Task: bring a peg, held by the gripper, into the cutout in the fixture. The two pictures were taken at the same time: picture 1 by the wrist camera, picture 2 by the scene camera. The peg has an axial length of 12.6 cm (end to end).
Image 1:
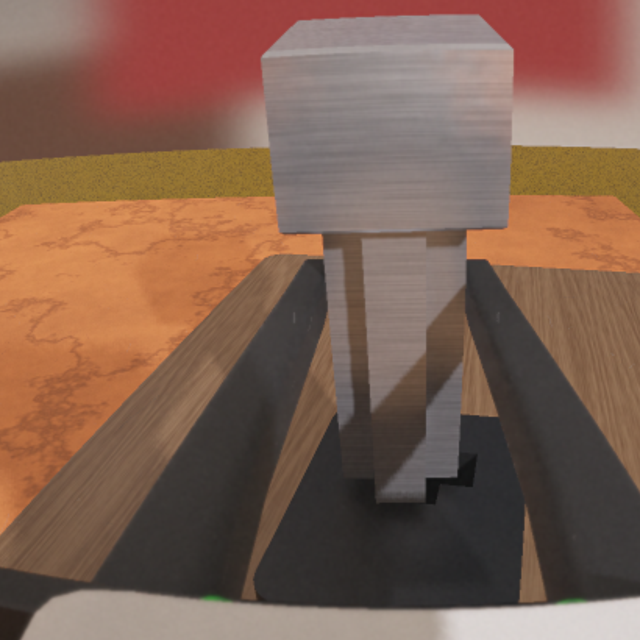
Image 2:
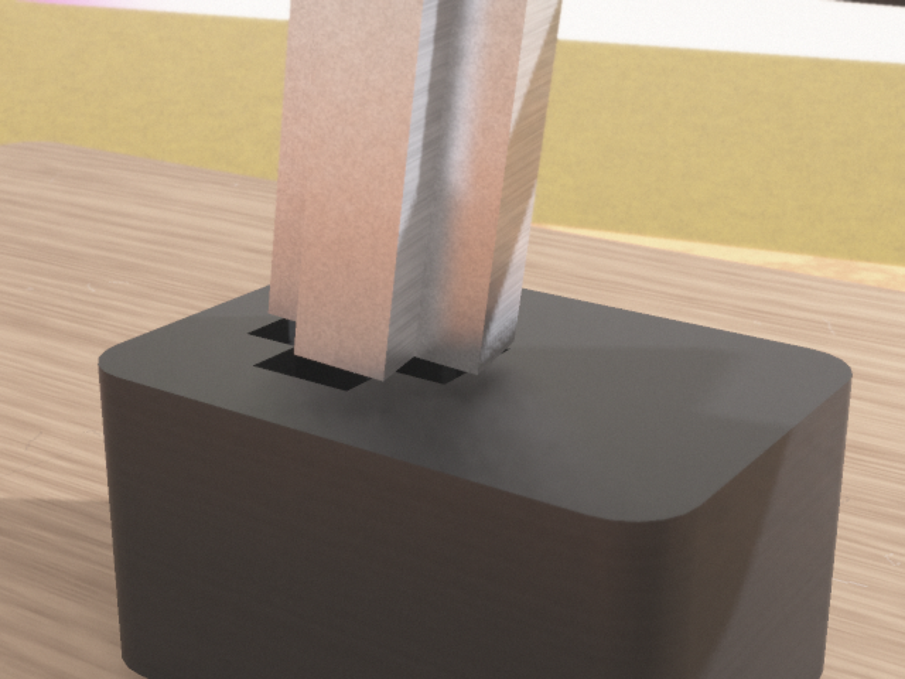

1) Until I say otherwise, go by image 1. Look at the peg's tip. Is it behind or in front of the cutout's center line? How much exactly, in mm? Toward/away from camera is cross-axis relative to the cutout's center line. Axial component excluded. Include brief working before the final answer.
Image 1: tip at [400, 462], cutout at [416, 464]
Image 2: tip at [391, 327], cutout at [376, 341]
Let g be the gap along the axis, d the offset away from image 1's camera, and s the offset to the right in image 1
s ≈ -4.9 mm
In image 1 it looks 0.5 mm out along the axis: 0.8 g + 0.6 d + 0.01 s = 0.5
In image 2 it looks 2.2 mm across the axis (right is positive): -0.88 d + 0.47 s = 2.2
Solving: g = 4.5 mm, d = -5.1 mm
So: in front, 5.1 mm
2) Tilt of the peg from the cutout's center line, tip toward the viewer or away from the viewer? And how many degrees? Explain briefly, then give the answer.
If it were straight, the peg would be seen about 53° from end-on
It's seen about 45° from end-on
Its upper end leans 53 - 45 = 8° toward the viewer, so its tip points away from the viewer
So: away, 8°
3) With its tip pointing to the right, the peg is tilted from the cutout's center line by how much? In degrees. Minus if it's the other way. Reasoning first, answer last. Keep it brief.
Tip at [400, 462]
50 mm back along its center line: [397, 325]
If it were straight, that would be at [401, 313]
The difference has a component of 3.7 px to the left
At about 3.75 px/mm, that's 3.7 / 3.75 = 1.0 mm
Its upper end leans asin(1.0 / 50) = 1° that way, so its tip points to the right
So: 1
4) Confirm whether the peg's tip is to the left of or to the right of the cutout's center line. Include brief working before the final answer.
Tip at [400, 462], cutout at [416, 464]
Gap along the axis ≈ 4.6 mm
Pushed straight in, it lands at [400, 473]
Its miss has a component of 15.8 px to the left
Scale that way ≈ 3.21 px/mm
Offset = 15.8 / 3.21 = 4.9 mm
So: left
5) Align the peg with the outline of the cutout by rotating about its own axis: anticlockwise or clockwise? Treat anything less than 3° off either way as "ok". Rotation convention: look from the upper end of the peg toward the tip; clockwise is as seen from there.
clockwise
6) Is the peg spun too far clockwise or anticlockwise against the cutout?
anticlockwise
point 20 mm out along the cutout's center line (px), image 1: [417, 411]
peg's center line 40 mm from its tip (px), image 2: [419, 62]
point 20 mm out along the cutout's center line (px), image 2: [374, 214]
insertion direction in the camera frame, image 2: [0.00, 0.94, 0.34]
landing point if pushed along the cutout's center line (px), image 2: [391, 356]
